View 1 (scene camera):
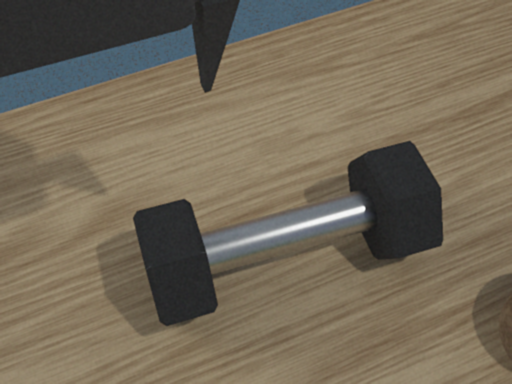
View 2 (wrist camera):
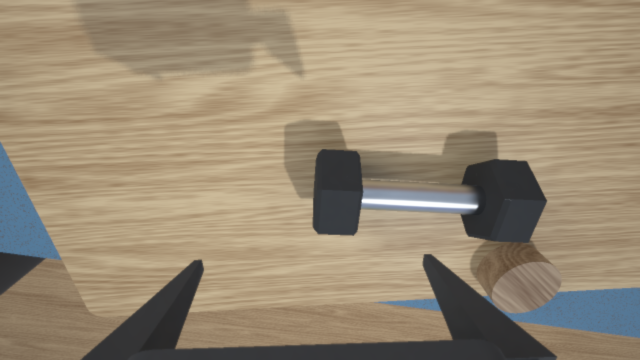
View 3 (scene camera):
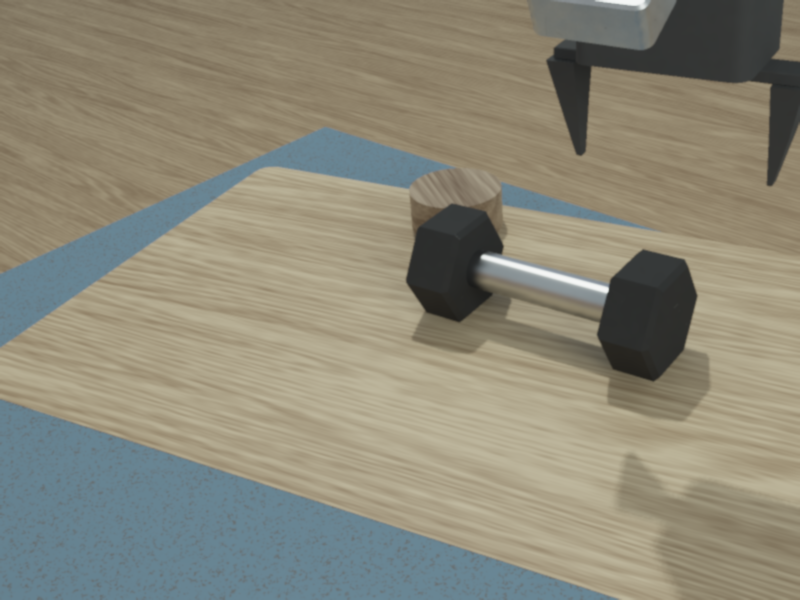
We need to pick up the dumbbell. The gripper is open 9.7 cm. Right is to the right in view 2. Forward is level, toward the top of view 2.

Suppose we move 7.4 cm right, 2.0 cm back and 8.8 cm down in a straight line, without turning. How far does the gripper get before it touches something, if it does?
About 9.7 cm
